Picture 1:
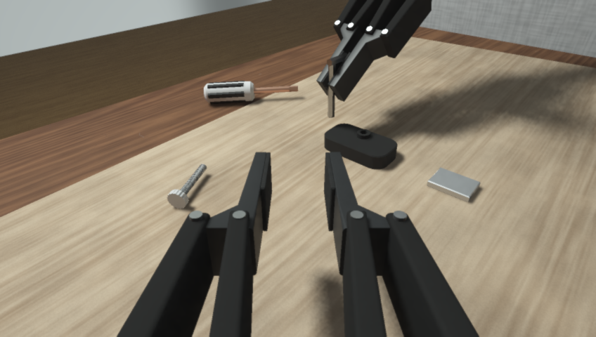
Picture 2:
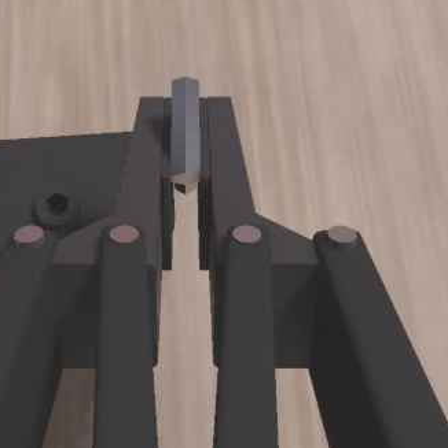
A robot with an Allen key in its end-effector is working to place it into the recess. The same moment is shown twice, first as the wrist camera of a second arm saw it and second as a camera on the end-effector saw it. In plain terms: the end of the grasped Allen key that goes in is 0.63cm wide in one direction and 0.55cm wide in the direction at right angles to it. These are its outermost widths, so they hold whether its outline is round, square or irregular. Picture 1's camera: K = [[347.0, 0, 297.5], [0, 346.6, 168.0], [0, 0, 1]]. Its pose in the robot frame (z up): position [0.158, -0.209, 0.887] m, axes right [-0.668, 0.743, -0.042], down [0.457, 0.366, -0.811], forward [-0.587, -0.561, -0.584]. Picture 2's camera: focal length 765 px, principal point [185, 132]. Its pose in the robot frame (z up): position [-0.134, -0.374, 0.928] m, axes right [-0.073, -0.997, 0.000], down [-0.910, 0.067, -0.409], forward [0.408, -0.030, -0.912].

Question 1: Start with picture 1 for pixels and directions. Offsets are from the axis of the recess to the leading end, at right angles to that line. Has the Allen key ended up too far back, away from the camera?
Yes
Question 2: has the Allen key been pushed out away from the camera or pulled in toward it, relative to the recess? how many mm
pushed out away from the camera, 17.9 mm
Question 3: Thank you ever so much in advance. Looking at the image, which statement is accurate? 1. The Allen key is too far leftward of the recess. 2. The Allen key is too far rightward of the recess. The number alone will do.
1
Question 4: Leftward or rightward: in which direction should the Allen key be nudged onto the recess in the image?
Rightward
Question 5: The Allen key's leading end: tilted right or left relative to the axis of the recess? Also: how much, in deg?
0°
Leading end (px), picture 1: [331, 116]
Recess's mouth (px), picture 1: [363, 132]
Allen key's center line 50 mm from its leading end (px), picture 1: [331, 61]
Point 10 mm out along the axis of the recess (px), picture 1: [364, 121]
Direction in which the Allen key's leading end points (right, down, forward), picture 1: [0.04, 0.81, 0.58]
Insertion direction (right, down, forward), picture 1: [0.04, 0.81, 0.58]
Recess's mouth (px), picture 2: [57, 204]
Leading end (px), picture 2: [185, 184]
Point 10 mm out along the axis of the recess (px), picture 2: [51, 191]
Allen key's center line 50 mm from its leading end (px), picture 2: [185, 97]
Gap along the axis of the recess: 4.7 mm
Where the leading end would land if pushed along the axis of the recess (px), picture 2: [185, 190]
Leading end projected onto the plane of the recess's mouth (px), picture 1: [331, 121]
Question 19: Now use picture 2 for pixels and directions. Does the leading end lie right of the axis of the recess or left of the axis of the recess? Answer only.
Right
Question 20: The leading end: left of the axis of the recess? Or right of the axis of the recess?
Right
